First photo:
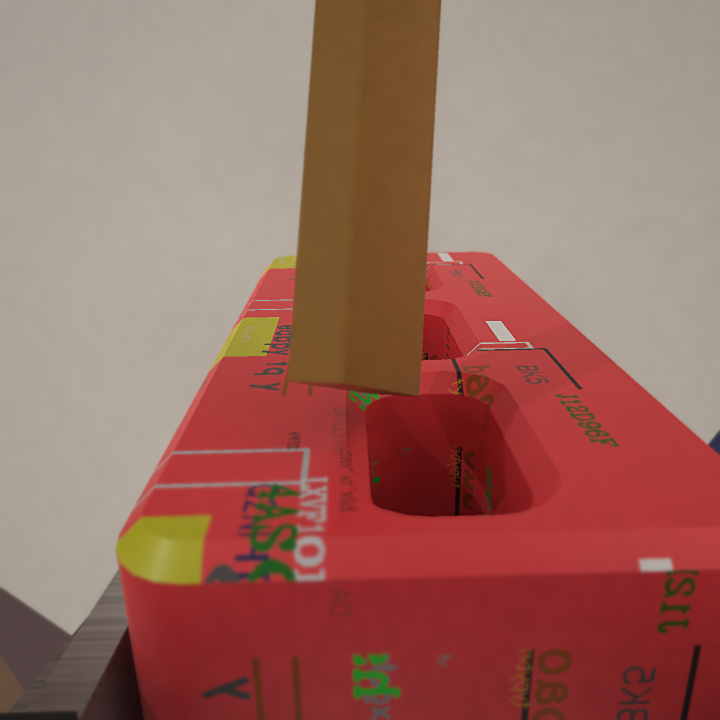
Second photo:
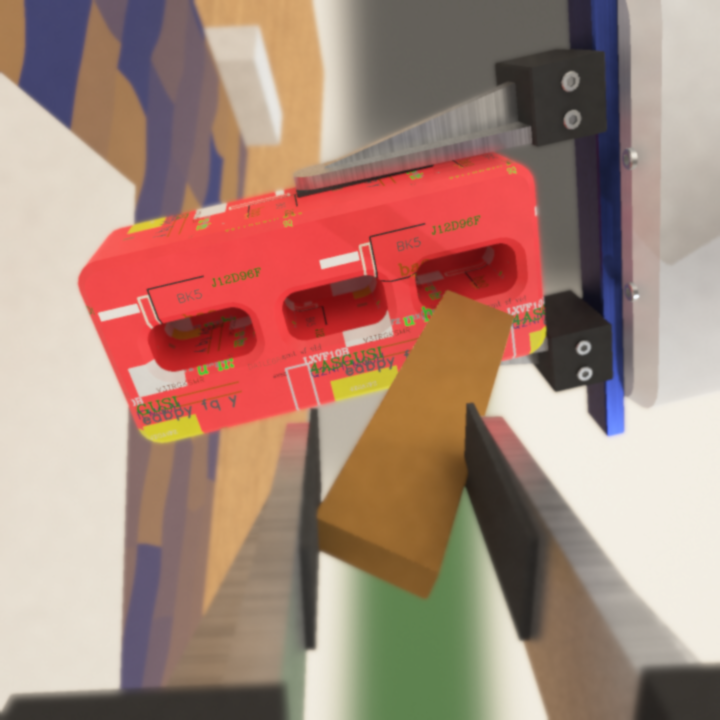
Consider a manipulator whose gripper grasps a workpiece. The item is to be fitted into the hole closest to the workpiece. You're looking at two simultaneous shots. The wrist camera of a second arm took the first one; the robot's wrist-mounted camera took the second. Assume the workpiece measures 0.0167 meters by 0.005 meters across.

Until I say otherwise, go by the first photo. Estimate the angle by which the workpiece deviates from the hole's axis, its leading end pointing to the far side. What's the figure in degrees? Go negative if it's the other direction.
-25

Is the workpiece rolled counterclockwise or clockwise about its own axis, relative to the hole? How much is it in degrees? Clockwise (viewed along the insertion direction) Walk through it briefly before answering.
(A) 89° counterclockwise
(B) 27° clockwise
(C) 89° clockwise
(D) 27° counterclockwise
Across its leading end, its midline runs from [334, 388] to [387, 390]
Matched to the hole, that would run from [331, 387] to [389, 391]
So it's rolled about 27° clockwise
Answer: B

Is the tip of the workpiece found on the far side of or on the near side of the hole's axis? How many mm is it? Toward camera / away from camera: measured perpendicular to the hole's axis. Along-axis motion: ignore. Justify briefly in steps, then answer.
The first photo: leading end at [360, 389], hole at [438, 427]
The second photo: leading end at [476, 312], hole at [468, 279]
Let g be the gap along the axis, d the offset away from the first photo's camera, and s the offset to the right in the first photo
s ≈ -6.8 mm
In the first photo it looks 3.0 mm out along the axis: 0.9 g + 0.43 d + 0.03 s = 3.0
In the second photo it looks -3.4 mm across the axis (right is positive): -0.83 d + 0.55 s = -3.4
Solving: g = 3.8 mm, d = -0.4 mm
Answer: Near side, 0.4 mm

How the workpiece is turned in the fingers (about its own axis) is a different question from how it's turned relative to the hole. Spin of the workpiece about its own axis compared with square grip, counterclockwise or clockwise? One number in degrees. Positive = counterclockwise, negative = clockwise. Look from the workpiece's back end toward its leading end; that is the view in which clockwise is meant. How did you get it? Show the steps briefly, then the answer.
Across its leading end, its midline runs from [334, 388] to [387, 390]
Square in the fingers, that would run from [332, 388] to [389, 391]
So it's rolled about 17° clockwise
Answer: -17

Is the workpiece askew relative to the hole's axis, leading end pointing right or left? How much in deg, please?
Left, 3°

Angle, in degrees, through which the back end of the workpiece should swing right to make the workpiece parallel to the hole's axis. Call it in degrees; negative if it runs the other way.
-3
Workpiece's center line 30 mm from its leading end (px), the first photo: [381, 59]
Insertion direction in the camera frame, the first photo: [0.02, 0.94, 0.34]
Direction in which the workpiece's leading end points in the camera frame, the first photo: [-0.06, 0.99, -0.09]
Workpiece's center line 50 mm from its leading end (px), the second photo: [430, 419]
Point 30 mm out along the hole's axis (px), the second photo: [512, 331]
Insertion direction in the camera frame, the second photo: [-0.13, -0.44, 0.89]
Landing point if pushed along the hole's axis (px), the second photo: [472, 306]
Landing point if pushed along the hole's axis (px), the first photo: [361, 428]

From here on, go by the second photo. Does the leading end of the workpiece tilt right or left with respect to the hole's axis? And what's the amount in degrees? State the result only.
Right, 25°

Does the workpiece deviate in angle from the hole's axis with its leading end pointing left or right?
Right
